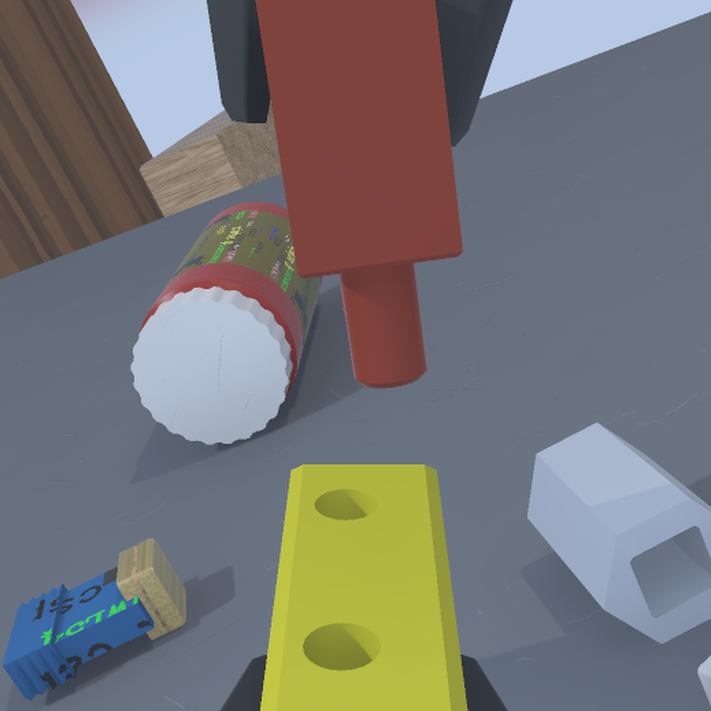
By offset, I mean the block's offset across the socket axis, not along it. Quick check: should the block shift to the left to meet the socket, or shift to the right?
It should shift to the left.
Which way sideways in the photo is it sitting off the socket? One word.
right
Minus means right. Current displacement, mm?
-3.8 mm
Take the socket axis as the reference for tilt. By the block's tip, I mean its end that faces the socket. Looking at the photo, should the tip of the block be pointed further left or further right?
It should be pointed further left.
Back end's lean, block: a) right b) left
b
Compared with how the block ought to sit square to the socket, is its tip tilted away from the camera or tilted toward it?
Toward it
